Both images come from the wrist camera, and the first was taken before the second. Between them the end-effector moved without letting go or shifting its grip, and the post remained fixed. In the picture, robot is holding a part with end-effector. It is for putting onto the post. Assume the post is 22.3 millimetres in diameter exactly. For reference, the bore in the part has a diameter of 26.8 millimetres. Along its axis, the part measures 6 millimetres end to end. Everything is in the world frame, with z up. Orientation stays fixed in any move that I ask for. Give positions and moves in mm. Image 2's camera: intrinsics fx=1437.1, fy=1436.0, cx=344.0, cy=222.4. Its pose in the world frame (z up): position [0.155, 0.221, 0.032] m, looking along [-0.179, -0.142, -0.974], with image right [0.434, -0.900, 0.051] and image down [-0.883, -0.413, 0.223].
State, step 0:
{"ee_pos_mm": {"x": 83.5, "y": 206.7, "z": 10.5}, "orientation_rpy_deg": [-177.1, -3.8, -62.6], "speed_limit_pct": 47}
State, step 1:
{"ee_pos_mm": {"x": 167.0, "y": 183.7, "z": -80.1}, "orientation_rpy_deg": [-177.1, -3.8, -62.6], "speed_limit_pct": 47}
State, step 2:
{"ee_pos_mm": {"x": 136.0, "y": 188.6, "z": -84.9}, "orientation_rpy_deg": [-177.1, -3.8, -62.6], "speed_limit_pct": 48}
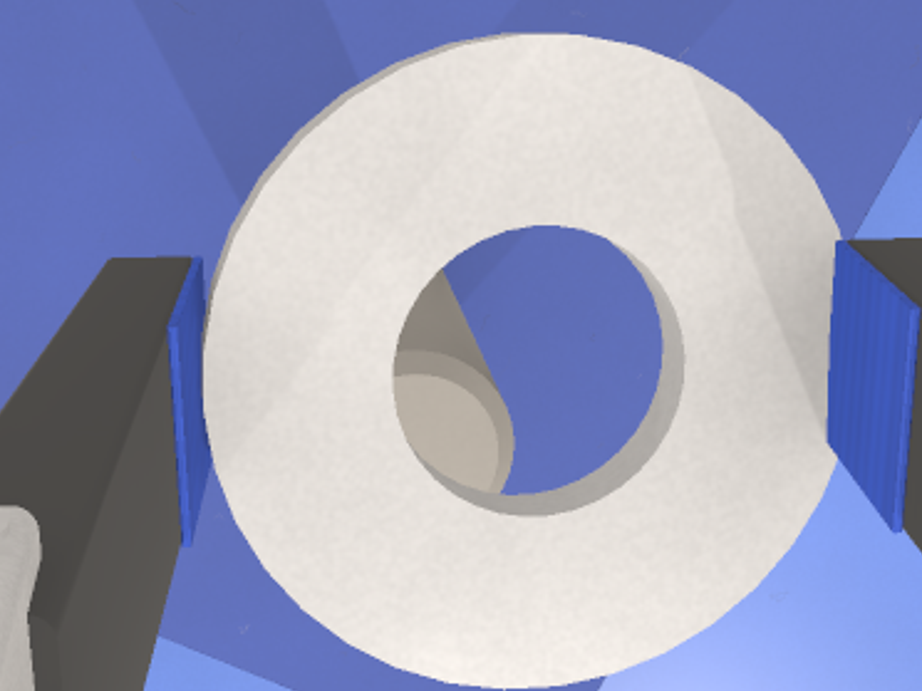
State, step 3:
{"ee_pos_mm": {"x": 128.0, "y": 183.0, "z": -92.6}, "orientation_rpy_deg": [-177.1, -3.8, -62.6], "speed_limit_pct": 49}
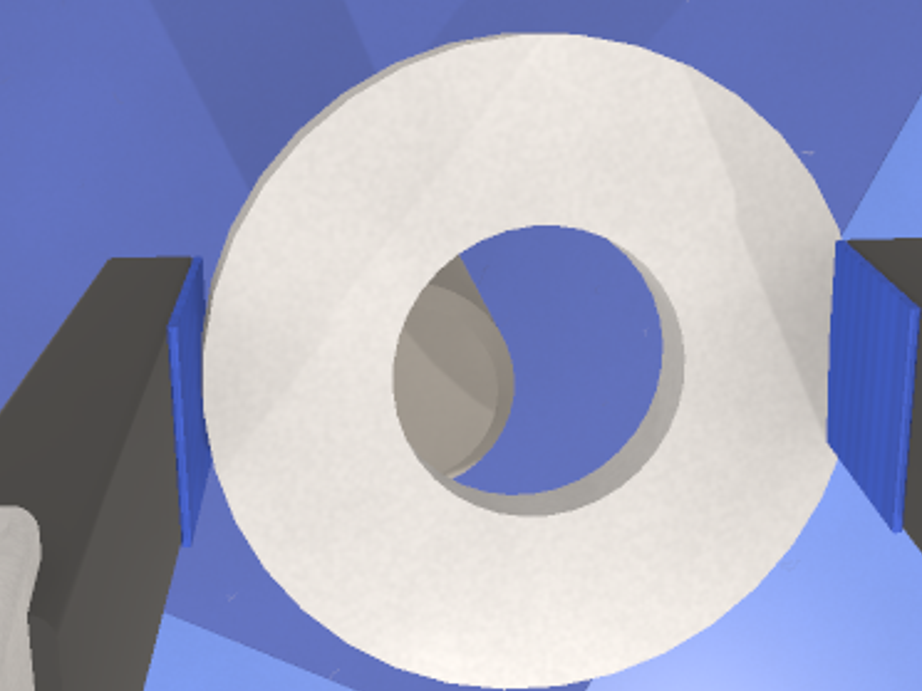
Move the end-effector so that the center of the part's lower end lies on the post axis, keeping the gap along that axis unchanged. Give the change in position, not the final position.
{"x": -10.6, "y": 6.0, "z": 0.0}

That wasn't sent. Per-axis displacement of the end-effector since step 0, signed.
{"x": 44.5, "y": -23.7, "z": -103.1}

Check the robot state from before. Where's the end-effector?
{"x": 128.0, "y": 183.0, "z": -92.6}
